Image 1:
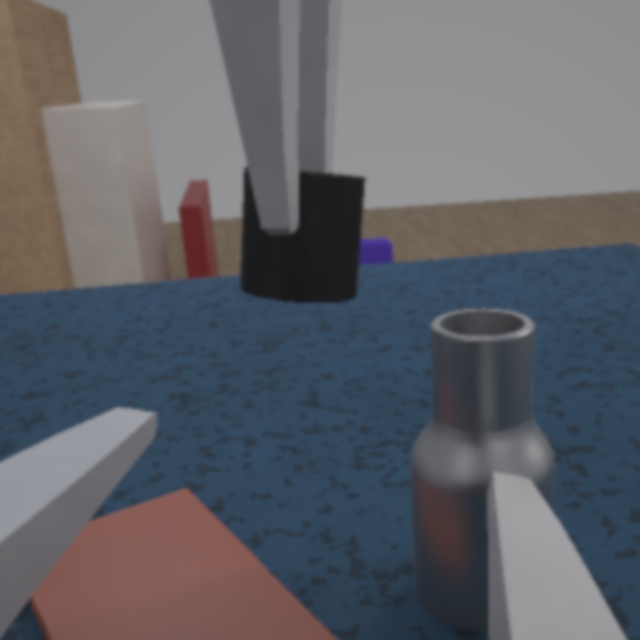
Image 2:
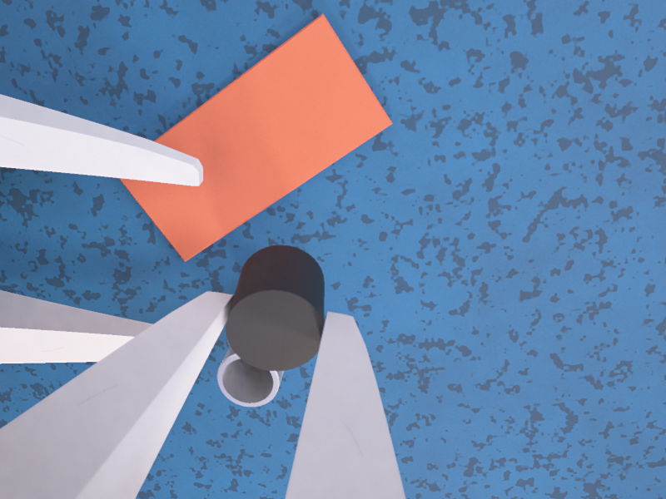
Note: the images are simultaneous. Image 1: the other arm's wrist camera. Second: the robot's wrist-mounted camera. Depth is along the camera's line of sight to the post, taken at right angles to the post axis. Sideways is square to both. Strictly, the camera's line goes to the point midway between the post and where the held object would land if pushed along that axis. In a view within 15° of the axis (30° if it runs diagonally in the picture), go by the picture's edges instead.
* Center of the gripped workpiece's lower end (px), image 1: (298, 292)
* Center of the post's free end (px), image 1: (482, 322)
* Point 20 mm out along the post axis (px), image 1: (482, 218)
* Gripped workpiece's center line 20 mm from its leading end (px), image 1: (304, 192)
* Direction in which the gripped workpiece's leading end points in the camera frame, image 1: [-0.09, 0.96, 0.25]
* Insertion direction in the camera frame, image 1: [0.03, 0.94, 0.35]
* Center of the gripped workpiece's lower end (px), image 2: (282, 282)
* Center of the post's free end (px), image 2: (247, 381)
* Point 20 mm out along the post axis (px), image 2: (230, 421)
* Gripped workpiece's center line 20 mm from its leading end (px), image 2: (276, 322)
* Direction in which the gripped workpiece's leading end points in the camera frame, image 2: [-0.02, -0.45, 0.89]
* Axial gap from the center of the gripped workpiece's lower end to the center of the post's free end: 4.2 mm
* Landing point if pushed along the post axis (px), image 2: (284, 276)
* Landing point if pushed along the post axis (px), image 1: (300, 312)
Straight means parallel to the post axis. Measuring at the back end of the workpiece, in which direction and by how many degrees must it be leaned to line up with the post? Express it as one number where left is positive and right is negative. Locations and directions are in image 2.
+8.1°
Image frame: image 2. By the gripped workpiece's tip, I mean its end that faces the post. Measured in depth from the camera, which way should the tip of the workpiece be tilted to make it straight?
Away from the camera
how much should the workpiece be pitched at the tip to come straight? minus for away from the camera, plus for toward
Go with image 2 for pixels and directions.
-4.6°
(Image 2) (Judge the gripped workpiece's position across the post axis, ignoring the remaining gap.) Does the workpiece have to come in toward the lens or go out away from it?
out
